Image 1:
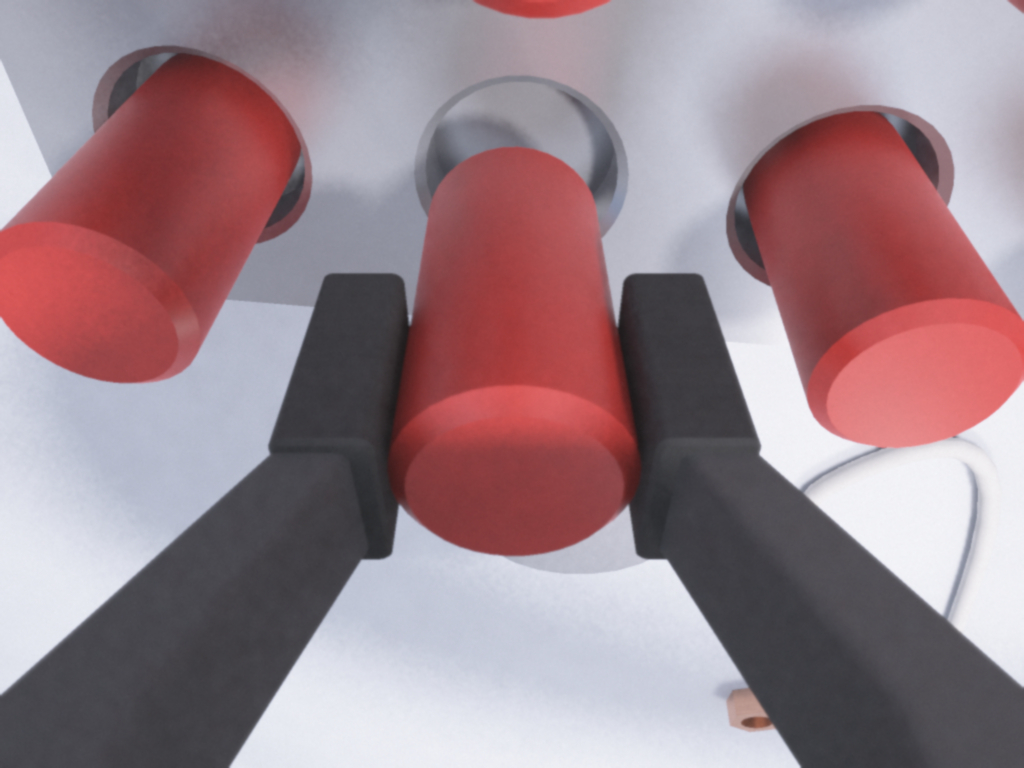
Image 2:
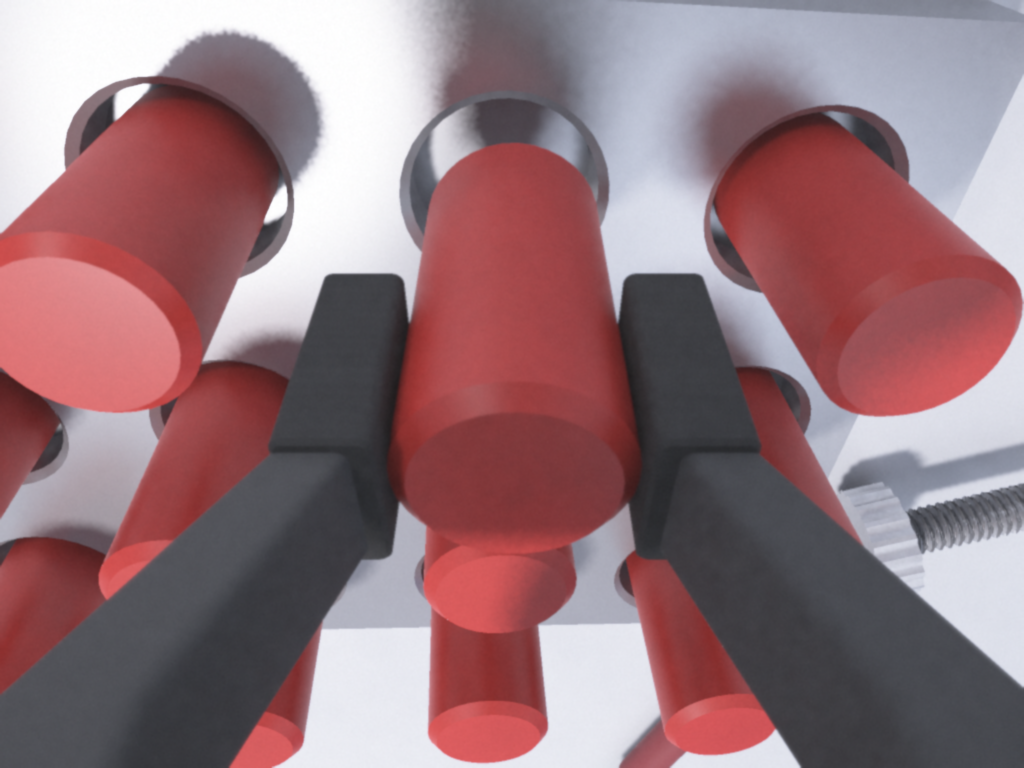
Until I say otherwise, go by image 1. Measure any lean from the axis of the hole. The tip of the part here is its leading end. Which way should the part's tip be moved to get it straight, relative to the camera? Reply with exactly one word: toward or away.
toward
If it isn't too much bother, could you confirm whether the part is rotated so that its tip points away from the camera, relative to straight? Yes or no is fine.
Yes
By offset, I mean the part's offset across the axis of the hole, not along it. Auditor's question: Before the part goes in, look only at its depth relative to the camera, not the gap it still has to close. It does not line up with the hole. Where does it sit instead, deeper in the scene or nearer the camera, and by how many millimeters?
Deeper in the scene, 1.3 mm
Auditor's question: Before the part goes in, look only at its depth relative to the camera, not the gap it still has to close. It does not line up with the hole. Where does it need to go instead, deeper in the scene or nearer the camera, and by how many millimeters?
Nearer the camera, 1.3 mm
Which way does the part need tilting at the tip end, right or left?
Right
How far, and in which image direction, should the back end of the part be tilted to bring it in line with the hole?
3° to the left
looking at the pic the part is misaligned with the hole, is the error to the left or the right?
to the left
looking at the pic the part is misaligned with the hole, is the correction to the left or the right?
to the right
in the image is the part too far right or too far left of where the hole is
too far left
